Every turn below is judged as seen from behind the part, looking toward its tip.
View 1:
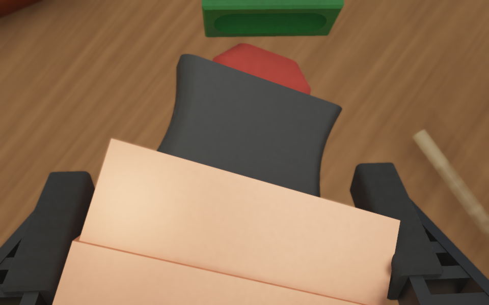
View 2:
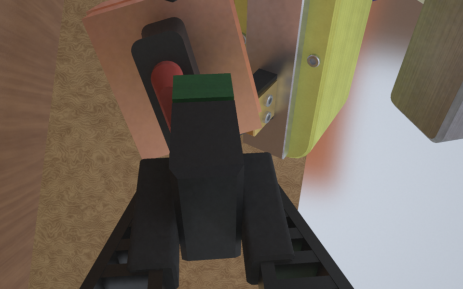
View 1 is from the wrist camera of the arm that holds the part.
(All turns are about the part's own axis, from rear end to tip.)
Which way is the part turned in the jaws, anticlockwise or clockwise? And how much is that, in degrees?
14° clockwise
